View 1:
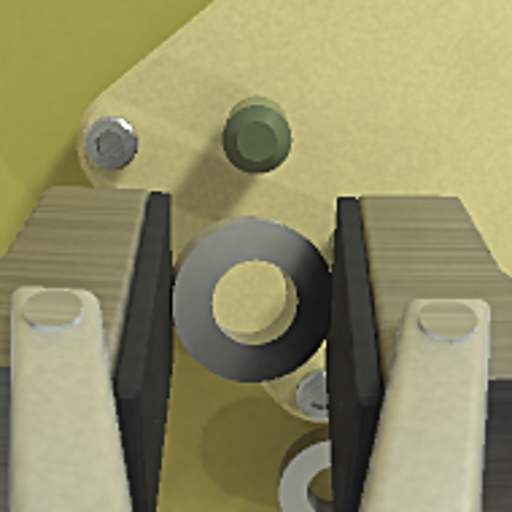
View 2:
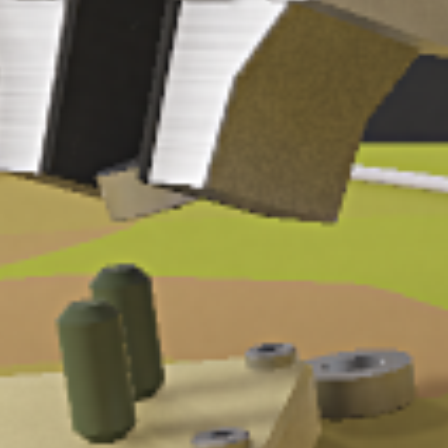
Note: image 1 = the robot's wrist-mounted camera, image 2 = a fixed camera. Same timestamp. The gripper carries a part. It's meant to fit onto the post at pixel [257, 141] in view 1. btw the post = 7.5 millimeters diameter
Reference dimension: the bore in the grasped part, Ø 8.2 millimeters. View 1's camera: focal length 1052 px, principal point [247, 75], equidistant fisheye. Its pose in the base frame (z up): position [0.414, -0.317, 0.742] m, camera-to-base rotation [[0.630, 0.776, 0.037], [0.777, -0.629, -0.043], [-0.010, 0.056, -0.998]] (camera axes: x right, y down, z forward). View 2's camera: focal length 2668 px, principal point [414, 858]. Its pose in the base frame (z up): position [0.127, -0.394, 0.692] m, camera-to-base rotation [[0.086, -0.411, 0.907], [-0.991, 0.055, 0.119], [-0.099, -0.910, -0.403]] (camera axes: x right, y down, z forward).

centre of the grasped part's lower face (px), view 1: [246, 293]
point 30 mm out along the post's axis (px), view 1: [256, 187]
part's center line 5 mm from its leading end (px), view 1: [254, 302]
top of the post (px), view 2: [86, 303]
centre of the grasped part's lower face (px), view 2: [175, 201]
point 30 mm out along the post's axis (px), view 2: [45, 31]
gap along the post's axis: 9 mm
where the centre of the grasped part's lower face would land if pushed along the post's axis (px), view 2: [186, 276]
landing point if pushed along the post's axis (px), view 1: [247, 272]
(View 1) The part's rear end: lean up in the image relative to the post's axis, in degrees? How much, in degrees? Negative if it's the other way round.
5
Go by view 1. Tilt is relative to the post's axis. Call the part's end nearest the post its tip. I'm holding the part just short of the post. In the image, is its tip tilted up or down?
Down
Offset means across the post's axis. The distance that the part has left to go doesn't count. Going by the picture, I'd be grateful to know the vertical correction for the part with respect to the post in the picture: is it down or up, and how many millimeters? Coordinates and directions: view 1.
Up, 14 mm
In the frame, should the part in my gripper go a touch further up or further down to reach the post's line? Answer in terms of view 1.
up
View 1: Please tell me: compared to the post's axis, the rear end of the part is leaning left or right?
right
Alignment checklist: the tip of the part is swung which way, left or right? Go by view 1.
left
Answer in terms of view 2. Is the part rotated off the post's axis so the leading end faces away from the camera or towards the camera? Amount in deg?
4° towards
